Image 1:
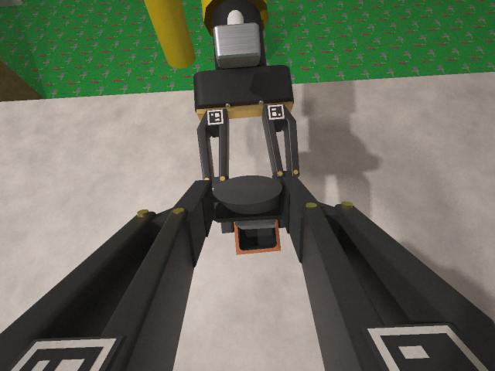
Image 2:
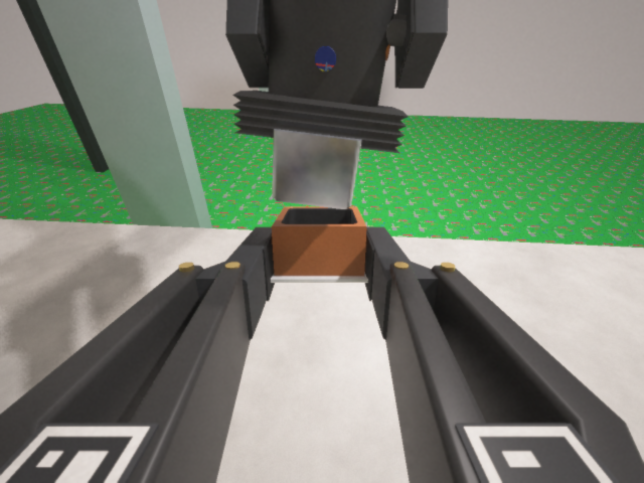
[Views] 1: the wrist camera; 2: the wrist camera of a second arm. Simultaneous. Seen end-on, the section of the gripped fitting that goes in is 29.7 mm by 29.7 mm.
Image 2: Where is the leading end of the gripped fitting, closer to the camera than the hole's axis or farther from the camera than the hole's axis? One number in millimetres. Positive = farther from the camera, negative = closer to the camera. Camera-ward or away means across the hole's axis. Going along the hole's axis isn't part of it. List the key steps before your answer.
Tip at (314, 193), hole at (319, 215)
Gap along the axis ≈ 13.3 mm
Pushed straight in, it lands at (314, 224)
Its miss has a component of 9.0 px closer to the camera
Scale that way ≈ 0.55 px/mm
Offset = 9.0 / 0.55 = 16.4 mm
Final answer: -16.4

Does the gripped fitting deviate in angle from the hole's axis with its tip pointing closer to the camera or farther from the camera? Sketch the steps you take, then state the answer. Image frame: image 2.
If it were straight, the gripped fitting would be seen about 81° from end-on
It's seen about 71° from end-on
Its back end leans 81 - 71 = 10° closer to the camera, so its tip points farther from the camera
Final answer: Farther

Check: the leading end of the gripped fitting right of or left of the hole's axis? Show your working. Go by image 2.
Tip at (314, 193), hole at (319, 215)
Gap along the axis ≈ 13.3 mm
Pushed straight in, it lands at (314, 224)
Its miss has a component of 5.2 px left
Scale that way ≈ 2.2 px/mm
Offset = 5.2 / 2.2 = 2.4 mm
Final answer: Left

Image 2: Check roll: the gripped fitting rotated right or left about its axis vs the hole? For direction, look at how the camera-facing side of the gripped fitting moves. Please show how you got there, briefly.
Across its tip, its midline runs from (280, 189) to (348, 197)
Matched to the hole, that would run from (280, 189) to (348, 196)
So it's rolled about 2° left
Final answer: Left

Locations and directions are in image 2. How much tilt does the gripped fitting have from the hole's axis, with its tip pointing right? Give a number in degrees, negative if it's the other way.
-6

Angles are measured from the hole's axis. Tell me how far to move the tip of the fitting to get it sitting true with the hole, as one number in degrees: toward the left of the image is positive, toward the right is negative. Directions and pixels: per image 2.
-6°

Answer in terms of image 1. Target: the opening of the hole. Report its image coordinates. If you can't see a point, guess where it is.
(256, 230)

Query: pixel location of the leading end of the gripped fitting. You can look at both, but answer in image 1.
(257, 211)

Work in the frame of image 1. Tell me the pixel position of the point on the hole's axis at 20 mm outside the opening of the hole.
(257, 231)

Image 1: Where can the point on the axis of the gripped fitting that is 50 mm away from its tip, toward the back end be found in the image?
(250, 197)

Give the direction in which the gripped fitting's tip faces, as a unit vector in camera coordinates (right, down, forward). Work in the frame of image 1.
[0.12, 0.29, 0.95]

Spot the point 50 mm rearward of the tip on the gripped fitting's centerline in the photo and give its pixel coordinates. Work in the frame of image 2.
(327, 50)

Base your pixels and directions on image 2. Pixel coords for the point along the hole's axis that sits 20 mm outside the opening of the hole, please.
(319, 172)

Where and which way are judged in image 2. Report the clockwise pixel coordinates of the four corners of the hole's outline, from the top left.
(290, 208), (350, 208), (357, 224), (281, 224)

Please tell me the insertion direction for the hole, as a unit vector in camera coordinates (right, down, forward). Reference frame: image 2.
[0.00, 0.95, 0.32]

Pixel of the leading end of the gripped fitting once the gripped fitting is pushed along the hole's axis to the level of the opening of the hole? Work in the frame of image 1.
(256, 211)
